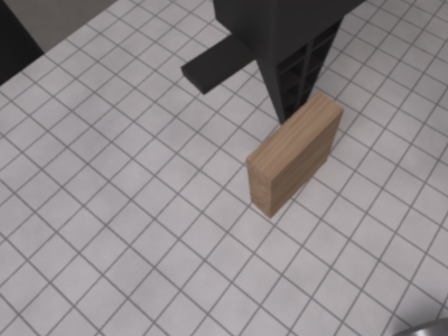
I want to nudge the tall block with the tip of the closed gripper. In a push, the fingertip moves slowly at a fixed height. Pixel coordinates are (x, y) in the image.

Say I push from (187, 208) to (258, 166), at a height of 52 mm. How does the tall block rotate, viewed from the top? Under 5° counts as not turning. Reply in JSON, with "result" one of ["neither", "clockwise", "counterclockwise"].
{"result": "neither"}
